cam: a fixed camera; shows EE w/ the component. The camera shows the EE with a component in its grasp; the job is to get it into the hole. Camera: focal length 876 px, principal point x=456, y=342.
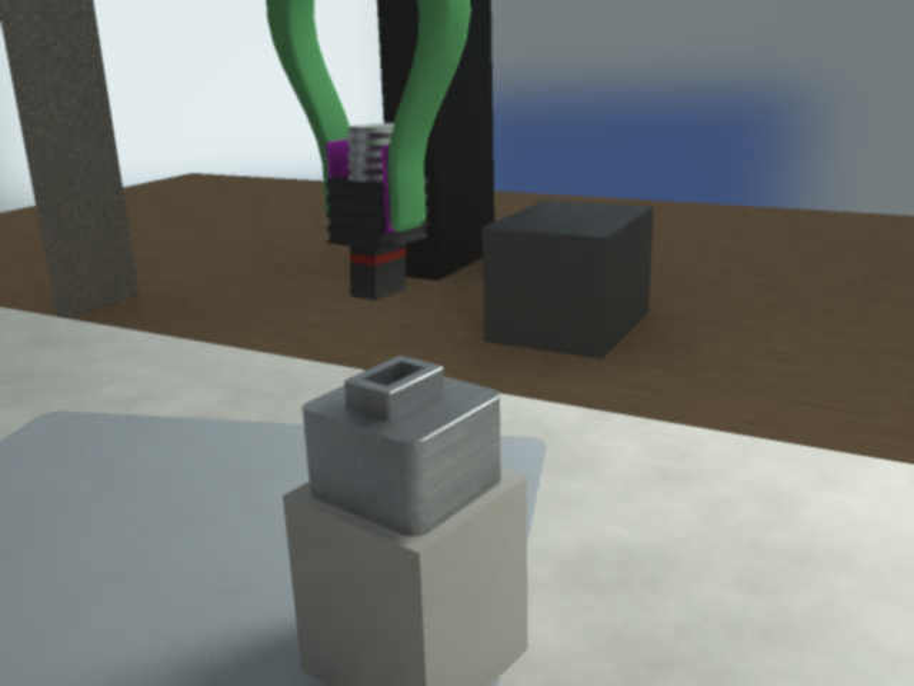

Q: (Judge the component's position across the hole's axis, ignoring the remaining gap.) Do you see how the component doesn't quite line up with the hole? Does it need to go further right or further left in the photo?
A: It needs to go further right.
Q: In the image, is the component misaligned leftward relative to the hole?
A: Yes
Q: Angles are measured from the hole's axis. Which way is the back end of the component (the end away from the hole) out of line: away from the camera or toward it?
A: Away from the camera
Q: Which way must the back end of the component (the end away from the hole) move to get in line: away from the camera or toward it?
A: Toward it
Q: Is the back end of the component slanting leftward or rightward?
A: It slants rightward.
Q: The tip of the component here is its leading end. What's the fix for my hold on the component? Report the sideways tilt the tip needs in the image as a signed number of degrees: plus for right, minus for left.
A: 3°
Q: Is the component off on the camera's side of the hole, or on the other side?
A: the camera's side
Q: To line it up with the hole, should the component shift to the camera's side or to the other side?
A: the other side
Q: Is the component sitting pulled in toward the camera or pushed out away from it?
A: Pulled in toward the camera, 4 mm.
